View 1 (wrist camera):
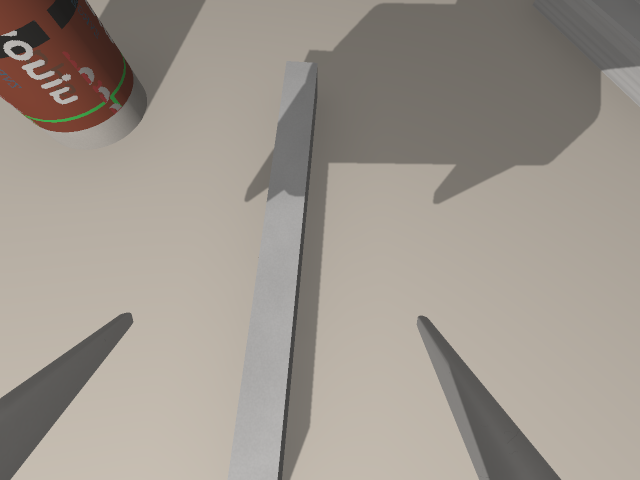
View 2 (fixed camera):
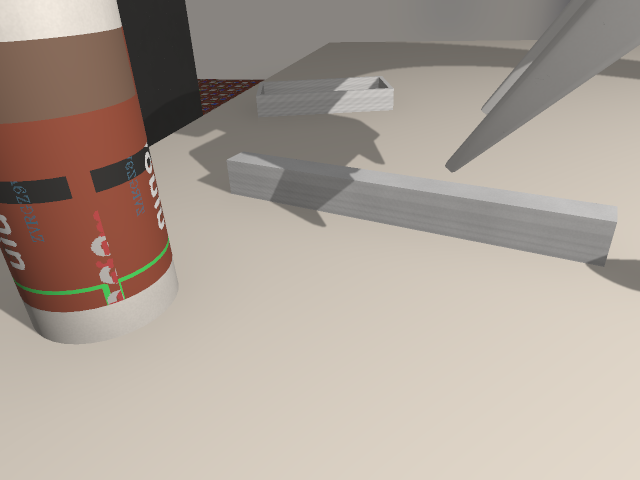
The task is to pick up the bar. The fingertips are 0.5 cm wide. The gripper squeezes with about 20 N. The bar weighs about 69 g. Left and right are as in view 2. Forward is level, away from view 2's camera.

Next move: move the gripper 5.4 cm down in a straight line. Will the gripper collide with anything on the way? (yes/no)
yes
